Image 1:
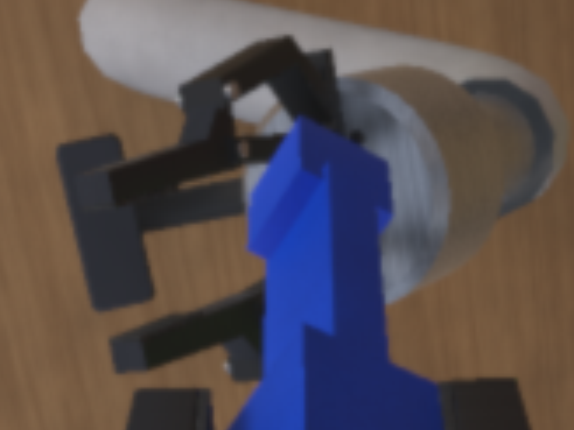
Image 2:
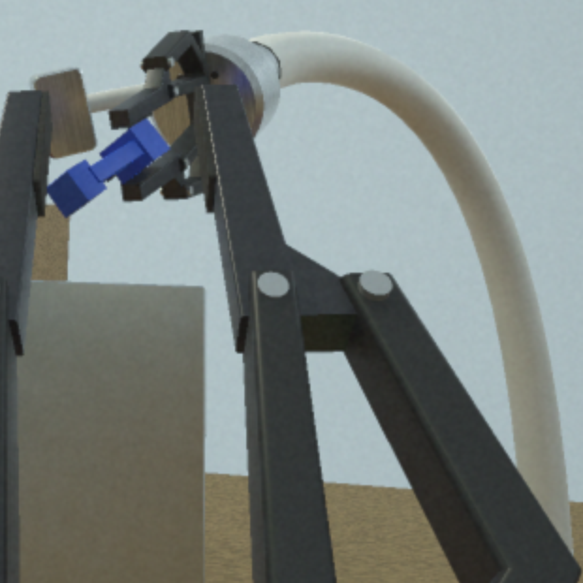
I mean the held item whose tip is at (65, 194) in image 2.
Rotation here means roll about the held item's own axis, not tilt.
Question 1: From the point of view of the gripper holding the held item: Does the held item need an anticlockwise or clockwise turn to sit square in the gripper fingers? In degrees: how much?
32° anticlockwise
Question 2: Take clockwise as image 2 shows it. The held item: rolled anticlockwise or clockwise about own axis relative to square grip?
Anticlockwise
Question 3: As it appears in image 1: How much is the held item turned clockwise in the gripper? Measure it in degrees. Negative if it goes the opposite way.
32
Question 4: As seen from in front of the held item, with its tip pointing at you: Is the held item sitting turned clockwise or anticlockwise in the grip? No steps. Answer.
Anticlockwise
